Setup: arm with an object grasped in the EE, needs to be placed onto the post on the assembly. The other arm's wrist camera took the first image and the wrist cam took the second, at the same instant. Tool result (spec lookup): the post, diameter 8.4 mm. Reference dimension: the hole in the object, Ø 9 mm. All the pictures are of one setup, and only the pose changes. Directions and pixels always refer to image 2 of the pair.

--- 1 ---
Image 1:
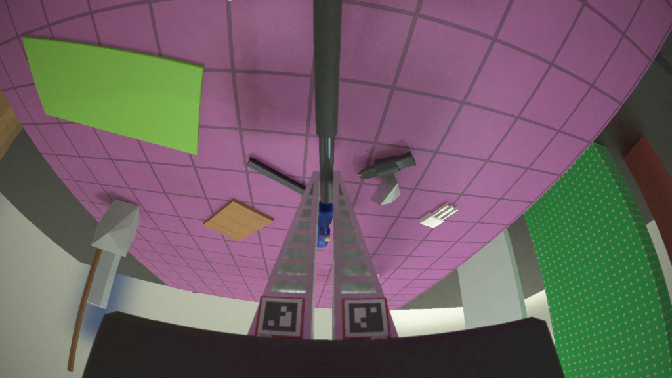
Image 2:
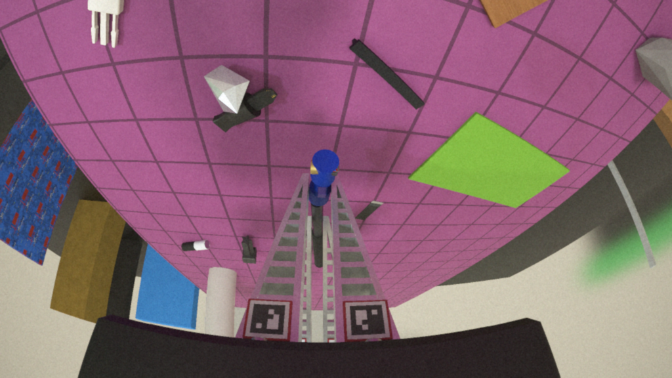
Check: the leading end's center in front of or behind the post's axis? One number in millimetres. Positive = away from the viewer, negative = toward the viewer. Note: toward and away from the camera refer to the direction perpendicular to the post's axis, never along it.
-0.7

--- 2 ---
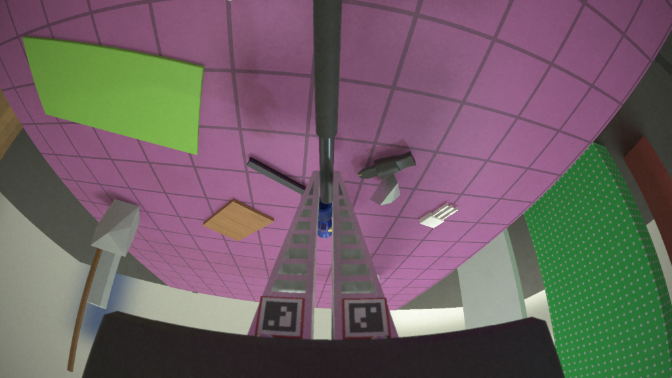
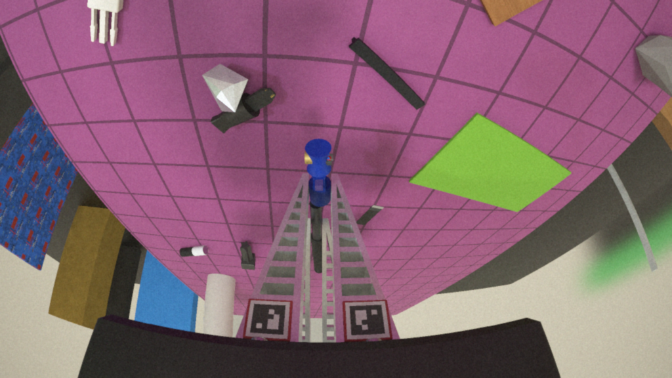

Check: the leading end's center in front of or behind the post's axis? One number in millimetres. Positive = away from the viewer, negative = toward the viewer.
0.0

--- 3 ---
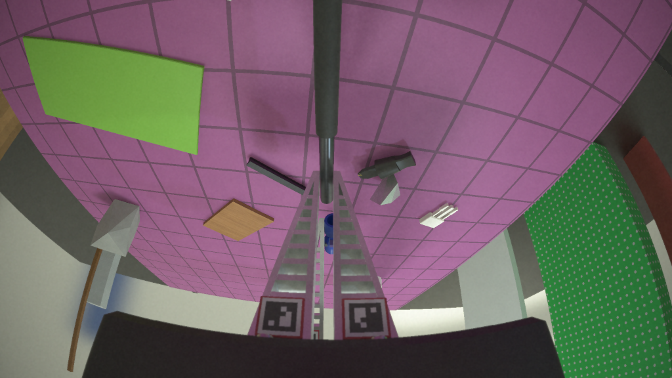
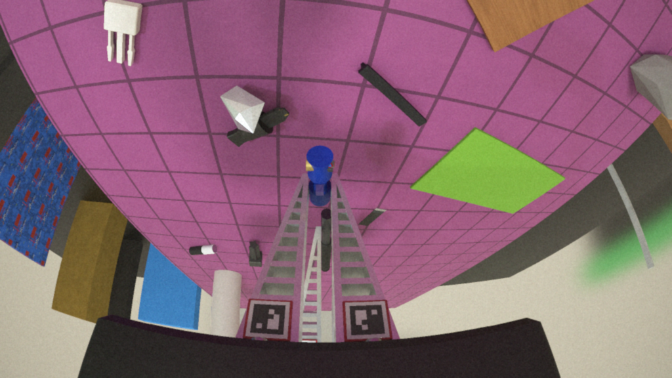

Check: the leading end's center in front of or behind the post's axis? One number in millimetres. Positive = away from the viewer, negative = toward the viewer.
-0.2

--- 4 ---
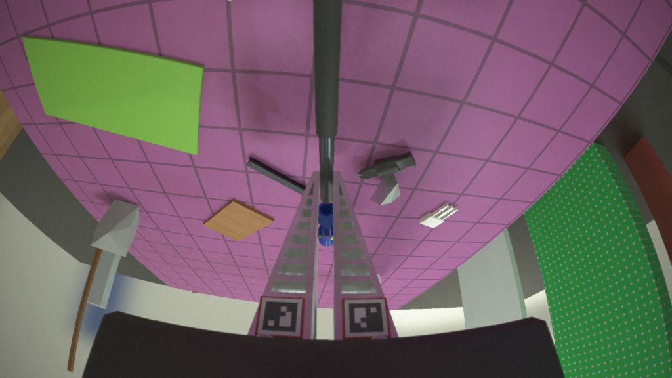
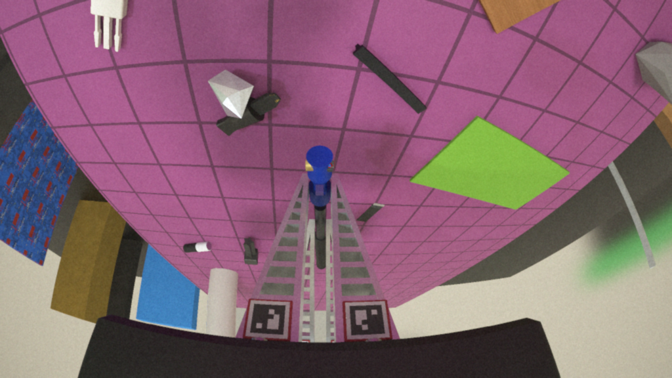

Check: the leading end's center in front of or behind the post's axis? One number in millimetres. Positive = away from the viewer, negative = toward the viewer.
0.0

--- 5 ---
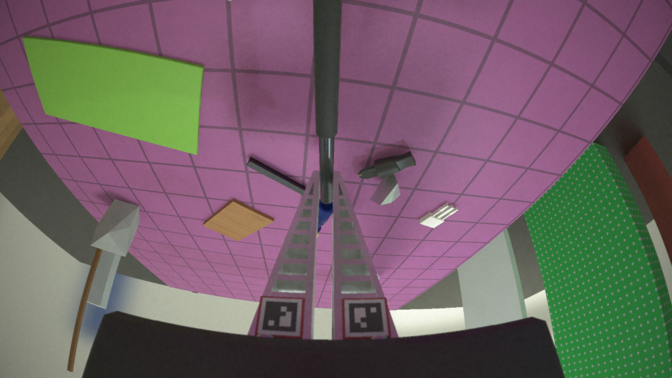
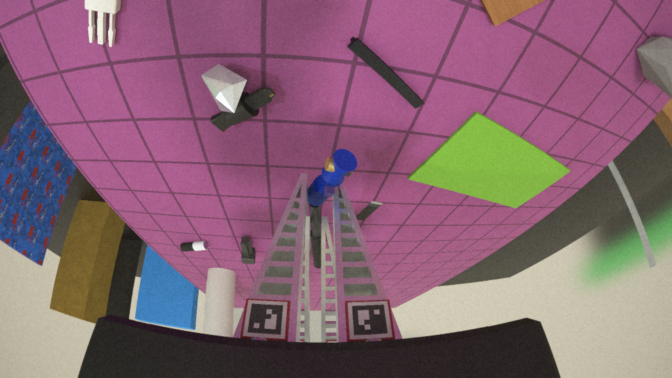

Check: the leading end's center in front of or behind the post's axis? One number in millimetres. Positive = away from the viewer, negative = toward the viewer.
0.0
